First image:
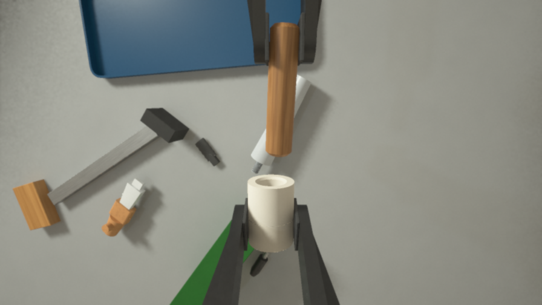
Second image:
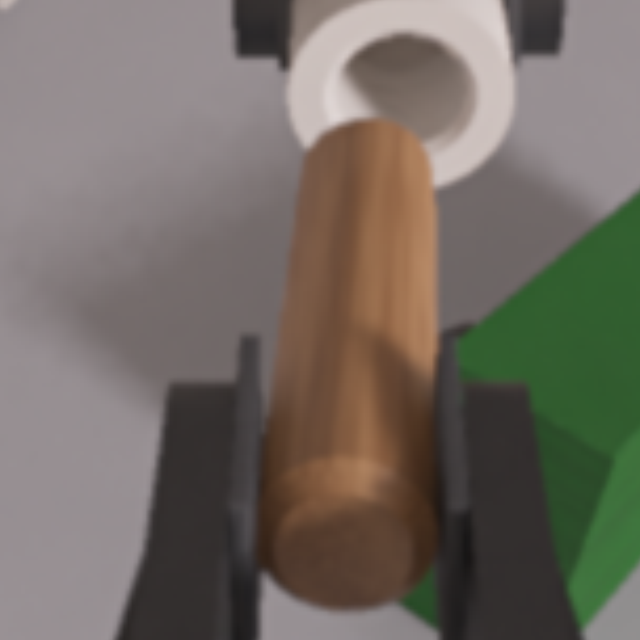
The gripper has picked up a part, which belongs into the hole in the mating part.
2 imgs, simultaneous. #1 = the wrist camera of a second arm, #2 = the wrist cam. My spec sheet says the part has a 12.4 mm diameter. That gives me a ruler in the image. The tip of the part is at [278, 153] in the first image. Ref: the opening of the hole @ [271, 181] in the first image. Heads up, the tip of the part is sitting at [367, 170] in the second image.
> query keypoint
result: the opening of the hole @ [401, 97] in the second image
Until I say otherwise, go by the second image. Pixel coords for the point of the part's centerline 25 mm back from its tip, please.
[358, 309]
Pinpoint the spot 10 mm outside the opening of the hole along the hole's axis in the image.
[404, 151]
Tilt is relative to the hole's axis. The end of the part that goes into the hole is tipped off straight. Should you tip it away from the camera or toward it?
toward
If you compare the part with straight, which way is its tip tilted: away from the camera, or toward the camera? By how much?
Away from the camera, 7 degrees
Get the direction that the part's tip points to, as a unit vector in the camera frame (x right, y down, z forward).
[0.05, -0.34, 0.94]
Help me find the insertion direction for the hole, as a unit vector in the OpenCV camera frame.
[0.01, -0.45, 0.89]
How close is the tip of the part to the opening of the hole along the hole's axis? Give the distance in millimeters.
13 mm
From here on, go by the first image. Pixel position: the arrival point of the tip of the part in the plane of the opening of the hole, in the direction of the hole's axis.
[278, 181]
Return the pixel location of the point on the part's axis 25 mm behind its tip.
[281, 100]
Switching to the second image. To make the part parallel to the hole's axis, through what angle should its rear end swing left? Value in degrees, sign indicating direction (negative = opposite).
-2
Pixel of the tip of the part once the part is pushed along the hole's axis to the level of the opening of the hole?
[366, 95]
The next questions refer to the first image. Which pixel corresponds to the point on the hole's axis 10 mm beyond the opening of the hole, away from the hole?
[271, 160]
